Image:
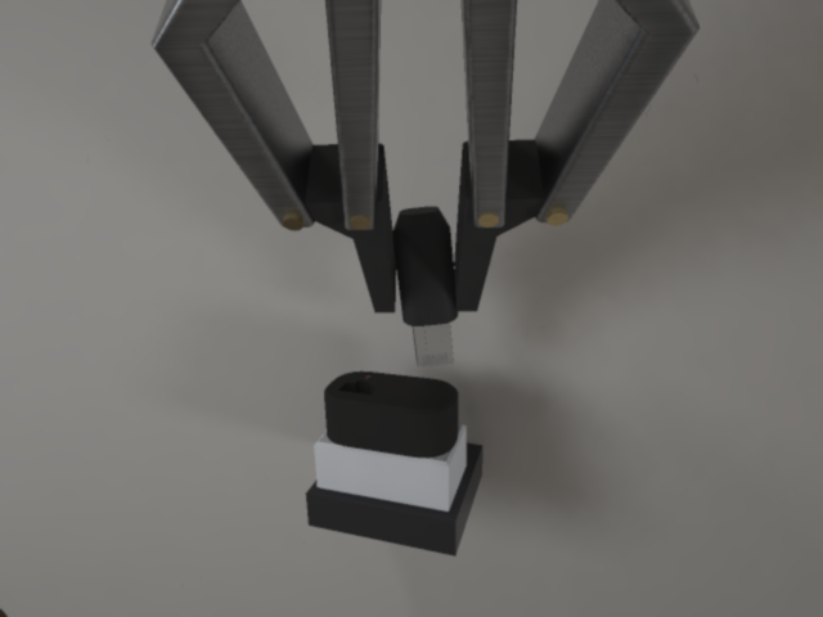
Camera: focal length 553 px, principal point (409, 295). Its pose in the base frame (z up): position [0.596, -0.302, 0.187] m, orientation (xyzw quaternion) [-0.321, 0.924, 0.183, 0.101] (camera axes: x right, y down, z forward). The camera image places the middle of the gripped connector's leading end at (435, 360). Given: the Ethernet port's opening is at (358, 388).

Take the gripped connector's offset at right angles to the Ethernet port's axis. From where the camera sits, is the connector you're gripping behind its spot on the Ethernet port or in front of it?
In front
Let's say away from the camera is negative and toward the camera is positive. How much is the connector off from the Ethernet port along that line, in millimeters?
+6 mm
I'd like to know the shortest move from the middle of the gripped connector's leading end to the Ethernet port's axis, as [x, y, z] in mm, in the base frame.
[20.4, 15.5, 3.1]
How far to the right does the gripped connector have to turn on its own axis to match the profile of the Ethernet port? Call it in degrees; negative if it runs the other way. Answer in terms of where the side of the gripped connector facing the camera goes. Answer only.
-16
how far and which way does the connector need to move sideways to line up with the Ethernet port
25 mm left
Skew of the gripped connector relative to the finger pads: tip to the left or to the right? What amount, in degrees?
5° right
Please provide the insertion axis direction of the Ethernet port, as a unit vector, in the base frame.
[-0.60, 0.80, 0.00]
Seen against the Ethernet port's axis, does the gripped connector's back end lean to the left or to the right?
left
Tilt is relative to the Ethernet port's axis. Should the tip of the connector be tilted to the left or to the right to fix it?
The tip should be tilted to the left.
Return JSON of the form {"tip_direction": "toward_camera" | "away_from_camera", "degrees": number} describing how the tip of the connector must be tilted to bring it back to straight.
{"tip_direction": "toward_camera", "degrees": 5}
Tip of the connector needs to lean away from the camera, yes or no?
No
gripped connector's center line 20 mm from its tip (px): (428, 302)
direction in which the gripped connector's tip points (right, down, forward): [0.11, 0.93, 0.36]
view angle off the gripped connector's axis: 62°
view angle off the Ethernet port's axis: 65°
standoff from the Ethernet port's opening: 0.011 m
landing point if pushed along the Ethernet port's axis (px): (435, 393)
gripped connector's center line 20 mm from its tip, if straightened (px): (434, 300)
